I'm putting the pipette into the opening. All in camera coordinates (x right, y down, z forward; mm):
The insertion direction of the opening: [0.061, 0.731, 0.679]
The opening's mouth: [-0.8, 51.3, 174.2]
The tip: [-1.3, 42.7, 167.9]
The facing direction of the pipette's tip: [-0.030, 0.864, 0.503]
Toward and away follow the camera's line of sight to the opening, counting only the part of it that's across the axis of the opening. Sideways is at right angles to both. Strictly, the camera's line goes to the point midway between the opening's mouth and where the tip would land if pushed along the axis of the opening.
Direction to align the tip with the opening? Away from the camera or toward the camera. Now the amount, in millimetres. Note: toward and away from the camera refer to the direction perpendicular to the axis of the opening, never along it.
Toward, 1 mm

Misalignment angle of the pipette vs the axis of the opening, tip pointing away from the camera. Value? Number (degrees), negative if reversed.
-12

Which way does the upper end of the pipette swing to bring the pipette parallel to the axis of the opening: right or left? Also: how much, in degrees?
Left, 6°

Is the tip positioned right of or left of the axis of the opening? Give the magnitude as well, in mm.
0 mm
